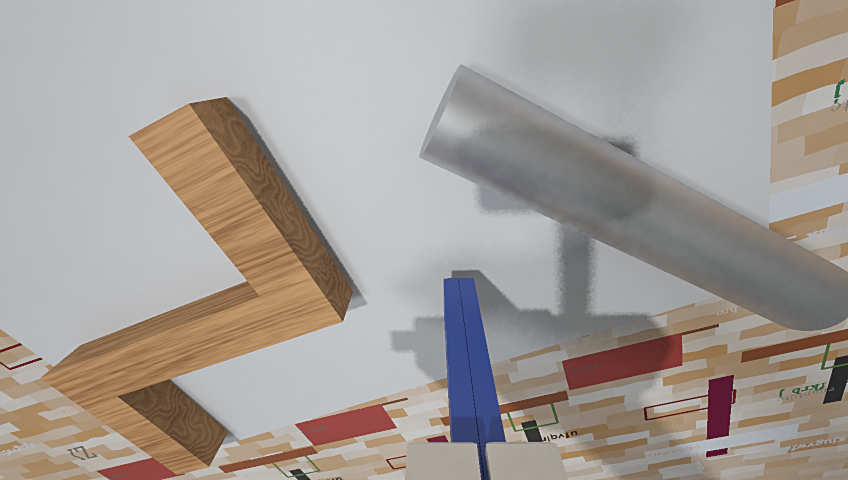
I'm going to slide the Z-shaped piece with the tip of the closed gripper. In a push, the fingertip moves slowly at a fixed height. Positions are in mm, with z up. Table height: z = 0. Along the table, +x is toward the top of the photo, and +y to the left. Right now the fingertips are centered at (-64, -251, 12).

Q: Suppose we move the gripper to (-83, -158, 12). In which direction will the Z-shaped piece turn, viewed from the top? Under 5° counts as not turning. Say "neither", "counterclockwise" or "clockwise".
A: neither
